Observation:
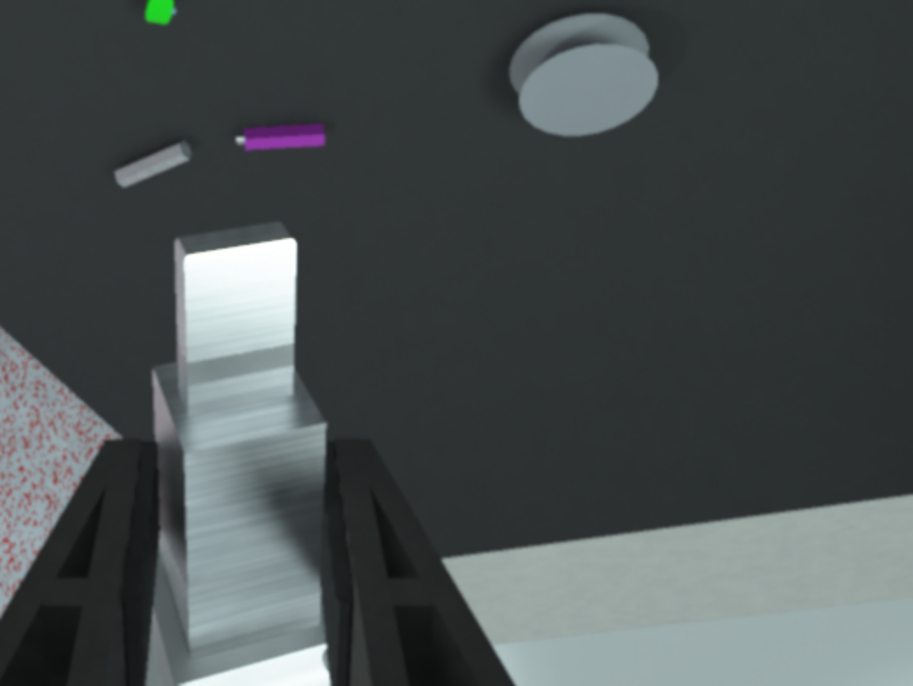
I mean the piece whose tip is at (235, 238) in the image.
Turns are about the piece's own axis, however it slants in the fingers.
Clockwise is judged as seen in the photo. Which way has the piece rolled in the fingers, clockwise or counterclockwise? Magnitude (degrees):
17.1° counterclockwise
